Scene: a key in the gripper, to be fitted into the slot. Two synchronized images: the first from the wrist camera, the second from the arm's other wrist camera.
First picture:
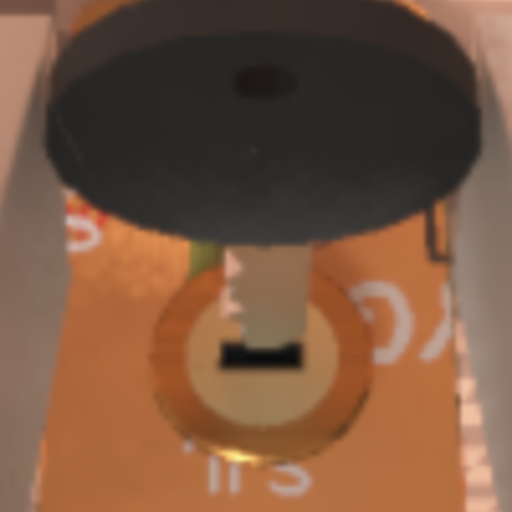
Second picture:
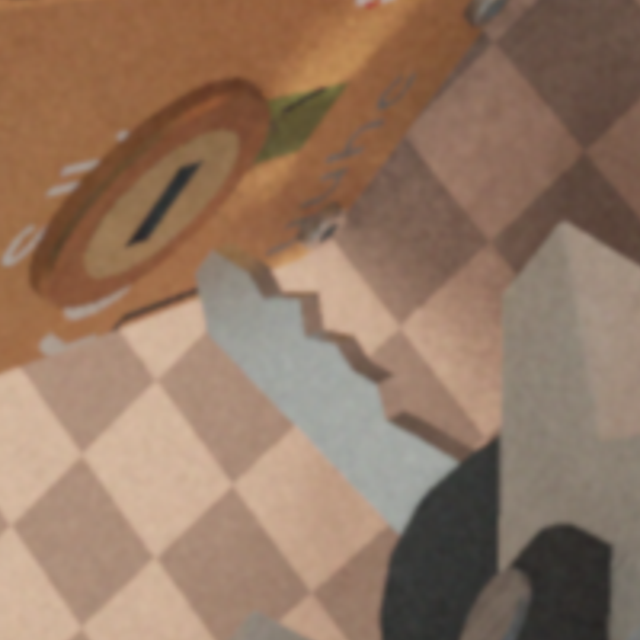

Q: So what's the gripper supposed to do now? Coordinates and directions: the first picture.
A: It's lined up and straight, so push it straight in.
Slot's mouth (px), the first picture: [262, 355]
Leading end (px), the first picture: [262, 334]
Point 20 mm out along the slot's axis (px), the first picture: [263, 258]
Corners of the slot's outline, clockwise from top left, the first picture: [219, 340], [305, 340], [305, 370], [218, 370]
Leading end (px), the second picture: [214, 257]
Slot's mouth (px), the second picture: [163, 203]
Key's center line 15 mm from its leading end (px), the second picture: [372, 421]
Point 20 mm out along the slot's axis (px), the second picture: [371, 419]
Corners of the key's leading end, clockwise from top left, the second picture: [211, 249], [232, 242], [216, 265], [195, 273]
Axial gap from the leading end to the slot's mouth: 5 mm
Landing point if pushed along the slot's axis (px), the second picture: [162, 204]
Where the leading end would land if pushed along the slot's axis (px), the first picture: [261, 357]
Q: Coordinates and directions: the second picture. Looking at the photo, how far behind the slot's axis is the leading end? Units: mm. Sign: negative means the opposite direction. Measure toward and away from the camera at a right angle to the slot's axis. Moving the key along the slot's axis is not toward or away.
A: 0
